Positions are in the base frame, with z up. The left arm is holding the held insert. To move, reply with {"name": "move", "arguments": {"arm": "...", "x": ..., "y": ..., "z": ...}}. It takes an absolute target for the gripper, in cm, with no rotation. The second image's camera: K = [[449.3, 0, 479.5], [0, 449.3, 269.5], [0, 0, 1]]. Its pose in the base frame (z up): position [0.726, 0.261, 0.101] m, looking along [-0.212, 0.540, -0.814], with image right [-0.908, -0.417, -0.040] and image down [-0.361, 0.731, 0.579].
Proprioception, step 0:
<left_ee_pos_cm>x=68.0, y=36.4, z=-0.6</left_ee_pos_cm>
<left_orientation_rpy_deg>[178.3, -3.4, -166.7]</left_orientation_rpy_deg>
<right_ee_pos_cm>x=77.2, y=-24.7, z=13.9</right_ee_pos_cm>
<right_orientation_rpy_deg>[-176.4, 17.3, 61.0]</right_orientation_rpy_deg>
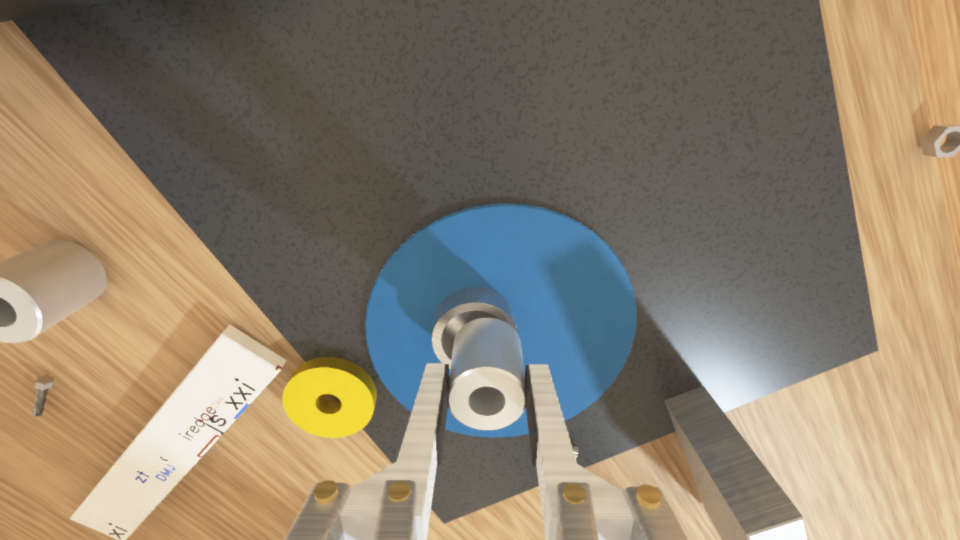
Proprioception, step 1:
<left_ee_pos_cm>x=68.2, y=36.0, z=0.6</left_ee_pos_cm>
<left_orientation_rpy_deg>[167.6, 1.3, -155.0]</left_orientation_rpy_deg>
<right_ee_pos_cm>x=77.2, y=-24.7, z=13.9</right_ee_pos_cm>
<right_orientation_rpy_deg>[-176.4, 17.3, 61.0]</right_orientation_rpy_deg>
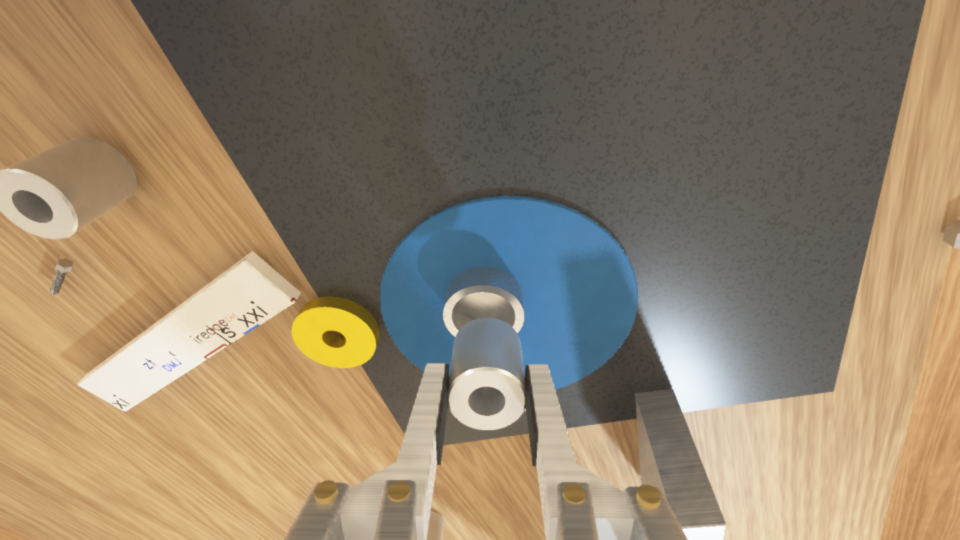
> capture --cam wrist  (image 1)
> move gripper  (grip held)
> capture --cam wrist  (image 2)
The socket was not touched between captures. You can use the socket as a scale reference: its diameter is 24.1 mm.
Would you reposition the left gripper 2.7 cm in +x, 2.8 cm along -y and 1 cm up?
{"name": "move", "arguments": {"arm": "left", "x": 70.9, "y": 33.2, "z": 1.6}}
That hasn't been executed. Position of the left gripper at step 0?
x=68.0, y=36.4, z=-0.6
